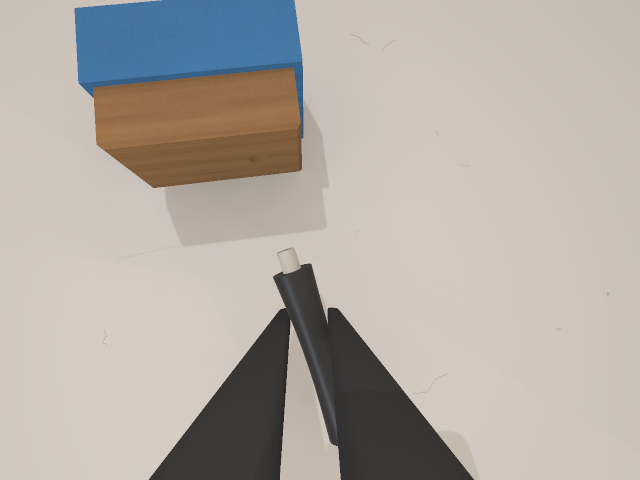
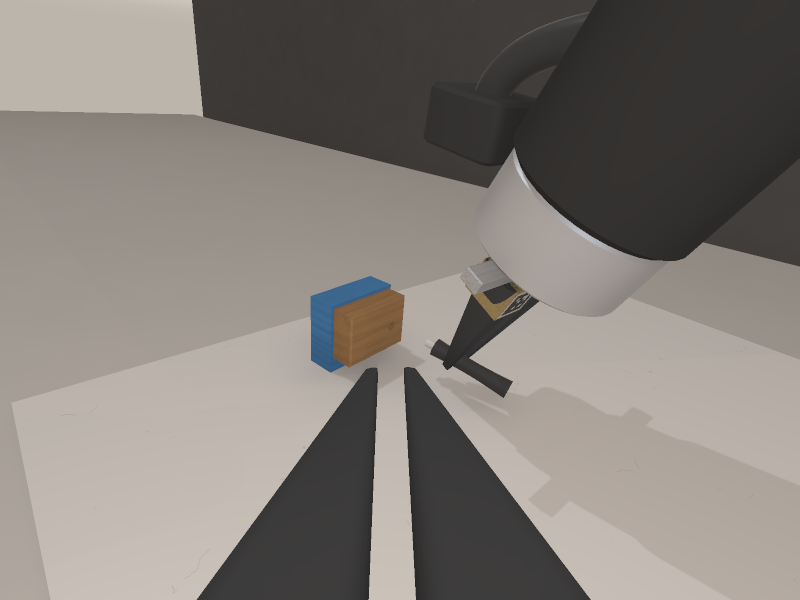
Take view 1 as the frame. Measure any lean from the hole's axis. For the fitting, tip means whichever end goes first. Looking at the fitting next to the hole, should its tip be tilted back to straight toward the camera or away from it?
Its tip should be tilted back away from the camera.

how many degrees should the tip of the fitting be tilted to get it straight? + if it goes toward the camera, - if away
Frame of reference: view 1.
-13°

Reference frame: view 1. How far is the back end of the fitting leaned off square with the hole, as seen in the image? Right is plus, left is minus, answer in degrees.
12°

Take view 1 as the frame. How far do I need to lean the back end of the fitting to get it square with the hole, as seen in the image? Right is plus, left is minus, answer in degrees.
-12°

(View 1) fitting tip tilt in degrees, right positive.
-12

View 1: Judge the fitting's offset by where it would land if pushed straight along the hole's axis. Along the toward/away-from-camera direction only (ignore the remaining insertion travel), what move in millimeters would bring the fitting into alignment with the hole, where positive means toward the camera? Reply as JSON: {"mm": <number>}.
{"mm": 1}

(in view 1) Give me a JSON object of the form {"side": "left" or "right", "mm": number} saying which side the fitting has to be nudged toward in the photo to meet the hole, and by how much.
{"side": "left", "mm": 4}

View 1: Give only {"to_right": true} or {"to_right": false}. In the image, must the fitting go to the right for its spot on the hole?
{"to_right": false}

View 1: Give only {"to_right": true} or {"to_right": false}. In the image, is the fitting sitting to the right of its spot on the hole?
{"to_right": true}
